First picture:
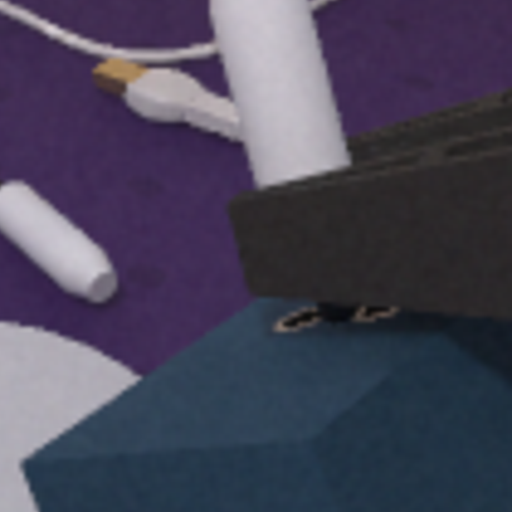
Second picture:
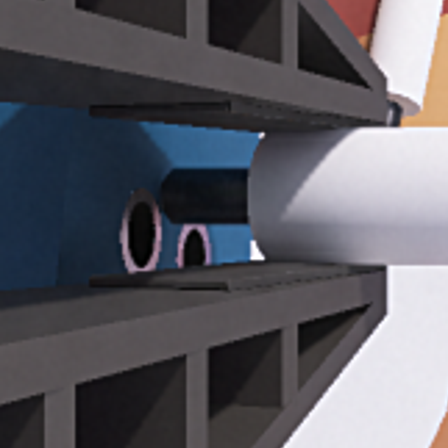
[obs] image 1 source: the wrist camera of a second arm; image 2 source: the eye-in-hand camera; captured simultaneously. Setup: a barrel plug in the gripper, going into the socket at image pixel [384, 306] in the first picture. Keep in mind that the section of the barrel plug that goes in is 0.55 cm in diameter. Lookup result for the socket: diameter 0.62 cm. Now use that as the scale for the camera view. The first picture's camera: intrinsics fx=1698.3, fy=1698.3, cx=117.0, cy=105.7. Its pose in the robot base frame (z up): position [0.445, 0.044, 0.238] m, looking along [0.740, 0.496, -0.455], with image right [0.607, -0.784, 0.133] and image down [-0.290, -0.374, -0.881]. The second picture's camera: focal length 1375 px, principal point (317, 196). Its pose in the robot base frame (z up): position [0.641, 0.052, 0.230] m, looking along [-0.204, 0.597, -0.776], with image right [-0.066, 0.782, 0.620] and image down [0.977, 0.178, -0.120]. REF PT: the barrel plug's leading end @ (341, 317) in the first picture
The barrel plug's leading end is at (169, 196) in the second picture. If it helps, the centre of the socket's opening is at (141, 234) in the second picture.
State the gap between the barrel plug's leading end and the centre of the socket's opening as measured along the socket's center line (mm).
1 mm
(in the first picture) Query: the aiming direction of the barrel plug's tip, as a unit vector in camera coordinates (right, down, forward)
[0.27, 0.95, 0.13]
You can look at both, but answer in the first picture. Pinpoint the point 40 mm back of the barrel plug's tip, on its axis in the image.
(261, 17)
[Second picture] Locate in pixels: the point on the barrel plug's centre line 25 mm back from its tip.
(420, 196)
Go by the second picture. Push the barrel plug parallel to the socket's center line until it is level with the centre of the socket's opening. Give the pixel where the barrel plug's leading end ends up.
(161, 196)
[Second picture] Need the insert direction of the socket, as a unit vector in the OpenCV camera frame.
[-0.95, 0.00, 0.30]
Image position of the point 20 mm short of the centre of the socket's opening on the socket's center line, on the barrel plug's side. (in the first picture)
(333, 161)
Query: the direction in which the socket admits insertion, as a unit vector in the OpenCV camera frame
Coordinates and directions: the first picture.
[0.34, 0.94, 0.09]
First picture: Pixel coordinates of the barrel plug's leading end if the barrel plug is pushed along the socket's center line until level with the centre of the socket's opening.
(343, 323)
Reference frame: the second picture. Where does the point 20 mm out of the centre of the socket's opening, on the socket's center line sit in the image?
(350, 237)
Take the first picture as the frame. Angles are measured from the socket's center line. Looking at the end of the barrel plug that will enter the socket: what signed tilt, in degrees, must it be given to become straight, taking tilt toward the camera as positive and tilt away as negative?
2°
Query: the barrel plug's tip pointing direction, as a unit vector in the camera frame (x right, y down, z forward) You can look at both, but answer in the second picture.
[-0.93, 0.00, 0.38]
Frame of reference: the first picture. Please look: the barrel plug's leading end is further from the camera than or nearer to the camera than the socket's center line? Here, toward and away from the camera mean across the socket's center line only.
Nearer
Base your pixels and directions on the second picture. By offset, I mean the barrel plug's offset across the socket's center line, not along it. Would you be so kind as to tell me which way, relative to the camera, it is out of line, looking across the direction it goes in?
Away from the camera
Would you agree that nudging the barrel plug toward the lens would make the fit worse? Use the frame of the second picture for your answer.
No
